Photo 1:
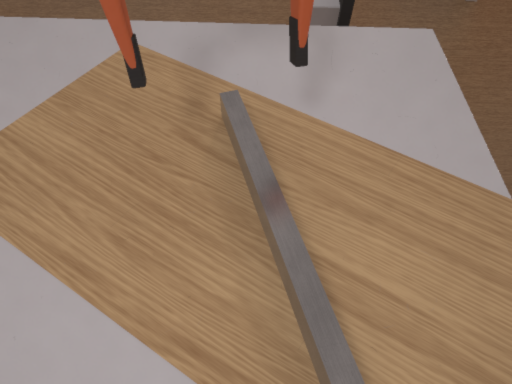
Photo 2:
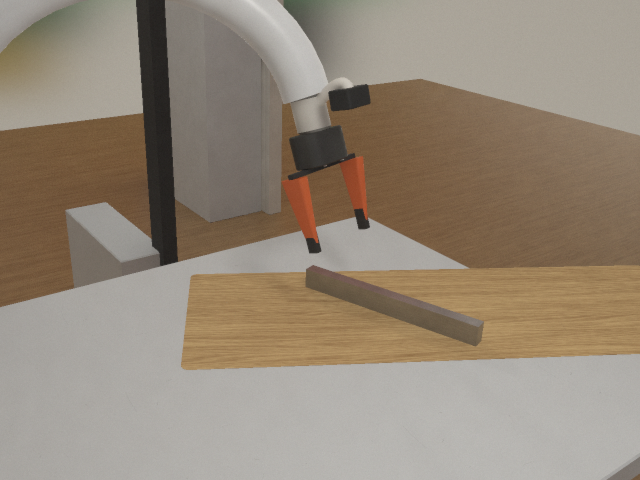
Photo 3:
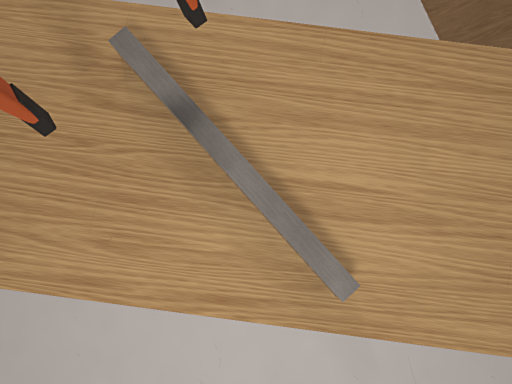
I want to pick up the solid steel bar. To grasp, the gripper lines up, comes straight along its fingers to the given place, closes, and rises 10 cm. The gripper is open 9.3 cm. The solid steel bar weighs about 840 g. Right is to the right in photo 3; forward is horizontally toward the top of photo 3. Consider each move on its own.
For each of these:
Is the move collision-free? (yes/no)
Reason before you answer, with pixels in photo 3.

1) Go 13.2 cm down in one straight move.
Path of the gripper's tip: (122, 70) to (171, 131)
Height above the table: 8.8 cm to -4.3 cm
After 8.7 cm, a finger hits the table at (104, 147).
Answer: no

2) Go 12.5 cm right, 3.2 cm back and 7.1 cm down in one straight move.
Path of the gripper's tip: (122, 70) to (327, 153)
Height above the table: 8.8 cm to 1.7 cm
After 12.4 cm, a finger hits the solid steel bar at (234, 181).
Answer: no
